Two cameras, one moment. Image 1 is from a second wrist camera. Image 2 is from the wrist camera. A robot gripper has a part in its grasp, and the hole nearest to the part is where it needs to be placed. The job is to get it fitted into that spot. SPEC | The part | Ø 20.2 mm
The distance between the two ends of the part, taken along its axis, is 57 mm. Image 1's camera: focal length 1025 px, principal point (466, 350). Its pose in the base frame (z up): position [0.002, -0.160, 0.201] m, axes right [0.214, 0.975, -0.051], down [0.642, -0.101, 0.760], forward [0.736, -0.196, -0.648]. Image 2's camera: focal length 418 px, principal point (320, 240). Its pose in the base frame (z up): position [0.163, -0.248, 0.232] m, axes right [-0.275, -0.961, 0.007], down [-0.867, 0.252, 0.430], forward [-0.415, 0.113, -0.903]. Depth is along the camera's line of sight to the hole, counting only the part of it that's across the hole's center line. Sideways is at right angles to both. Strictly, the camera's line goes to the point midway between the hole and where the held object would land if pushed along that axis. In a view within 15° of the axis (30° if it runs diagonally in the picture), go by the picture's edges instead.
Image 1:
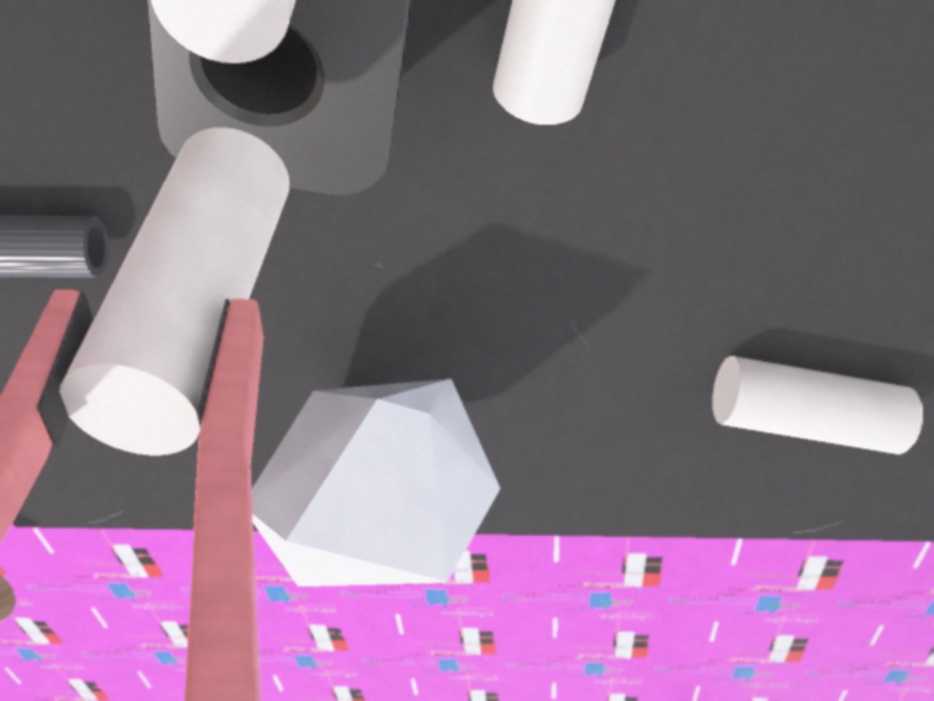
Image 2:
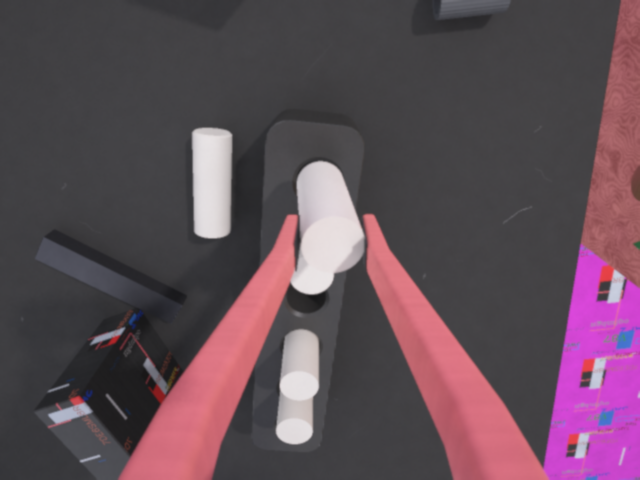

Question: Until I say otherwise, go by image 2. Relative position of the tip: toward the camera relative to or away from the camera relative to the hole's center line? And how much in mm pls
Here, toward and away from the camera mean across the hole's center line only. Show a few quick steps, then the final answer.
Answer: Image 2: tip at (320, 183), hole at (318, 183)
Image 1: tip at (235, 171), hole at (257, 71)
Let g be the gap along the axis, d the offset away from image 2's camera, and s the offset to the right in image 2
s ≈ 0.7 mm
In image 2 it looks 0.2 mm out along the axis: 0.3 g + 0.95 d - 0.01 s = 0.2
In image 1 it looks 18.0 mm out along the axis: 0.6 g - 0.75 d + 0.28 s = 18.0
Solving: g = 21.5 mm, d = -6.6 mm
Answer: Toward, 6.6 mm
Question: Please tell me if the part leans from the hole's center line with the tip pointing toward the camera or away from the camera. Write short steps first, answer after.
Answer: If it were straight, the part would be seen about 18° from end-on
It's seen about 20° from end-on
Its rear end leans 20 - 18 = 2° away from the camera, so its tip points toward the camera
Answer: Toward
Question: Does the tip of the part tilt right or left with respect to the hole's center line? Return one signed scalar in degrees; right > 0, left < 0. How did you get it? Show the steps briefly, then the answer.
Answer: Tip at (320, 183)
50 mm back along its center line: (331, 235)
If it were straight, that would be at (321, 230)
The difference has a component of 10.1 px right
At about 3.06 px/mm, that's 10.1 / 3.06 = 3.3 mm
Its rear end leans asin(3.3 / 50) = 4° that way, so its tip points left
Answer: -4
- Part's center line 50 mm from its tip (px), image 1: (145, 376)
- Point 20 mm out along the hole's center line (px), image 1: (236, 137)
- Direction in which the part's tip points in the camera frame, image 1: [0.12, -0.73, 0.68]
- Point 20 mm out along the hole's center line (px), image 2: (318, 196)
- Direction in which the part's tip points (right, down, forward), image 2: [-0.07, -0.46, 0.88]
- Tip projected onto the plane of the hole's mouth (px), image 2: (319, 169)
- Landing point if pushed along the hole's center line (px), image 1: (257, 100)
